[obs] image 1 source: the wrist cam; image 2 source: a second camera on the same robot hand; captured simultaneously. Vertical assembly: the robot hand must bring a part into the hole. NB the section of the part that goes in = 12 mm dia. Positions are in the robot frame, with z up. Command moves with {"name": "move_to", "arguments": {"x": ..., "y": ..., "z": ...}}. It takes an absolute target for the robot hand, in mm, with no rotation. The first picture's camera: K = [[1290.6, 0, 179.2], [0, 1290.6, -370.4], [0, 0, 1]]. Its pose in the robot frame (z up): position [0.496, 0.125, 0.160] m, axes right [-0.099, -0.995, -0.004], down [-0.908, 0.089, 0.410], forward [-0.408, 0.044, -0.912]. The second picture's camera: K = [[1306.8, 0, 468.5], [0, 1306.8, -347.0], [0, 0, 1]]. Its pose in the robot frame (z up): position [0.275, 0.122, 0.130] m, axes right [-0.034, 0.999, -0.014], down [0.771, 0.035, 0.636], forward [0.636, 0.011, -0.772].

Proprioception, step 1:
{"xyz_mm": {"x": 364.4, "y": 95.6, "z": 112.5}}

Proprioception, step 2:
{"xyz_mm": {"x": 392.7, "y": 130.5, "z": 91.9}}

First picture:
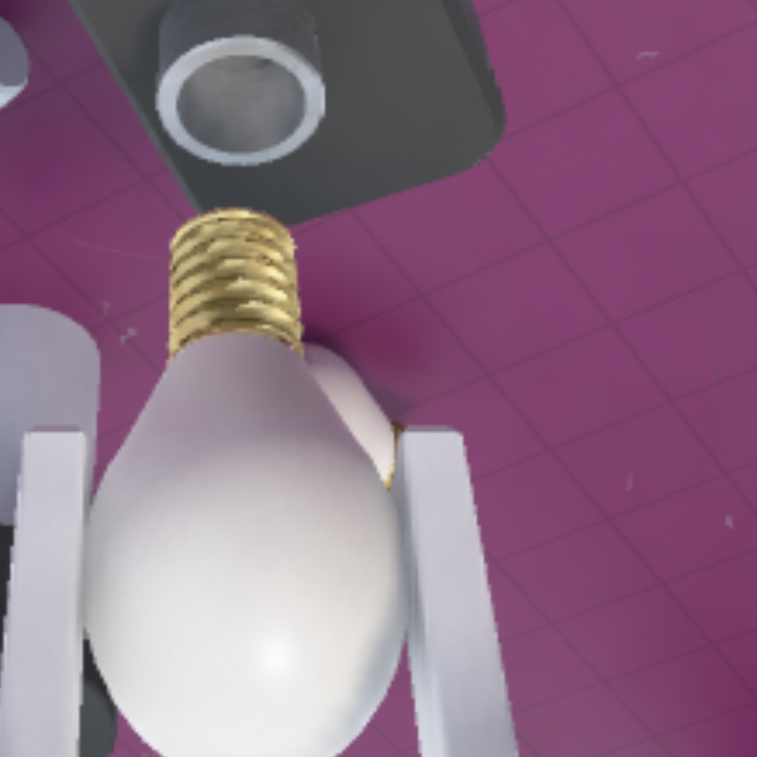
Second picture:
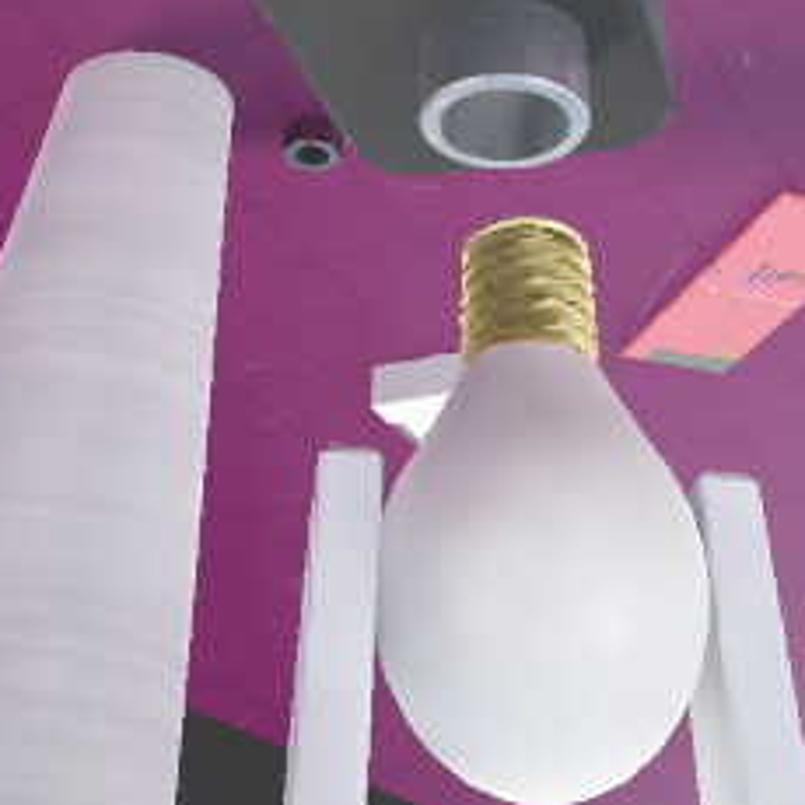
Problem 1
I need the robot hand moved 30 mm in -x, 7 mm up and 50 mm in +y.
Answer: {"name": "move_to", "arguments": {"x": 362.7, "y": 180.5, "z": 98.9}}
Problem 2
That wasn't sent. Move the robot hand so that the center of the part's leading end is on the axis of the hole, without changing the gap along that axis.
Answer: {"name": "move_to", "arguments": {"x": 395.7, "y": 128.8, "z": 91.9}}
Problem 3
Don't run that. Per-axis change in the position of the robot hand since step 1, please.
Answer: {"x": 28.3, "y": 34.9, "z": -20.6}
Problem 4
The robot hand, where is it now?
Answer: {"x": 392.7, "y": 130.5, "z": 91.9}
